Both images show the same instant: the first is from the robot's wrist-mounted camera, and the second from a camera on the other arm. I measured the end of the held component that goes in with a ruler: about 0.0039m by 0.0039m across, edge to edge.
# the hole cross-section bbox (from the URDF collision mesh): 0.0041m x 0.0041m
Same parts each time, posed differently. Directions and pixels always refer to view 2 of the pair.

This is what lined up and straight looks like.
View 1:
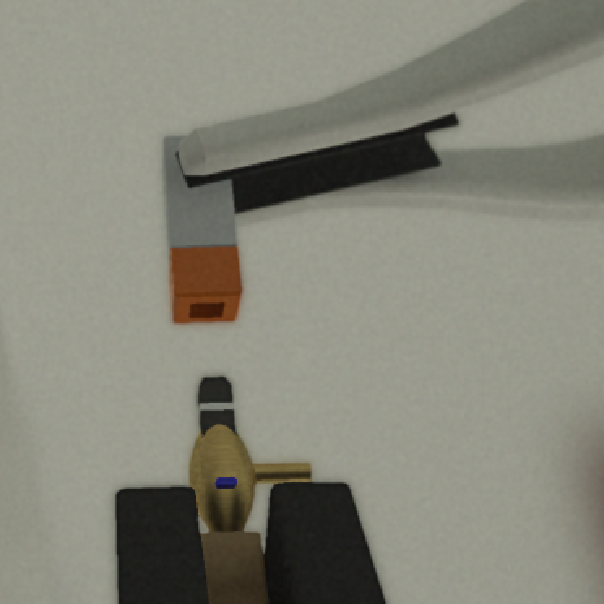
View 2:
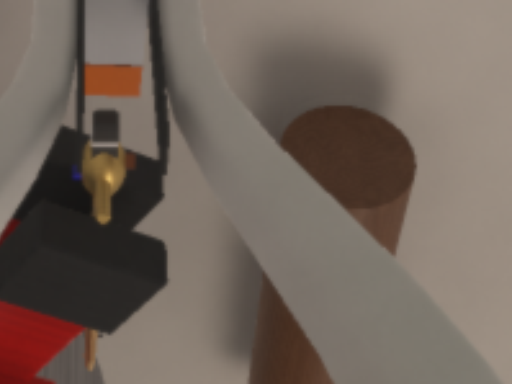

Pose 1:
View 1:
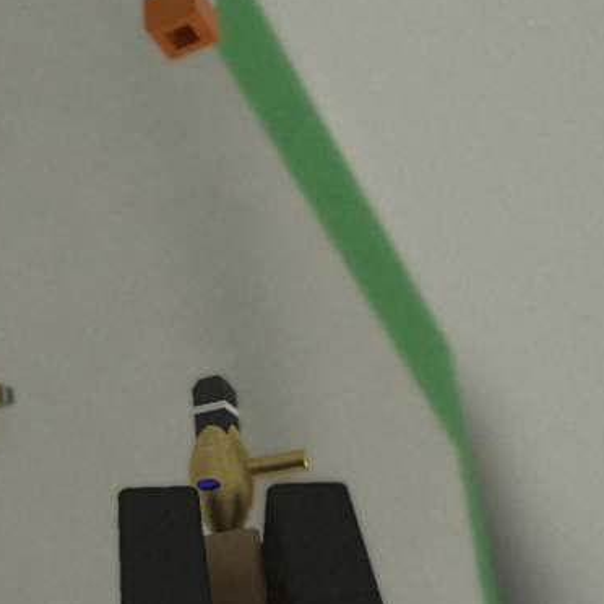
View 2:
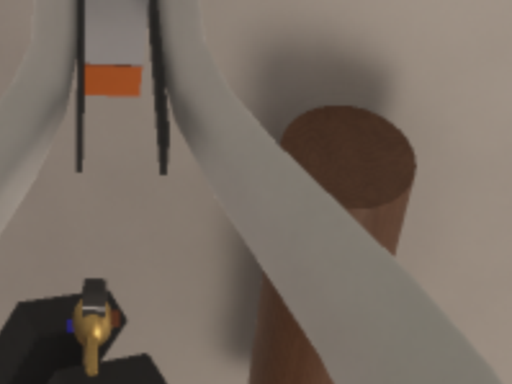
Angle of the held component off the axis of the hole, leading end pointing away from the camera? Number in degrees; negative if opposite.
0
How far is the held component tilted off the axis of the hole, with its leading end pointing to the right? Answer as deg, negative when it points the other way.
0
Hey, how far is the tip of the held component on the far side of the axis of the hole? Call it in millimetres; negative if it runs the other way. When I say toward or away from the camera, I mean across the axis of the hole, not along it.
0.1
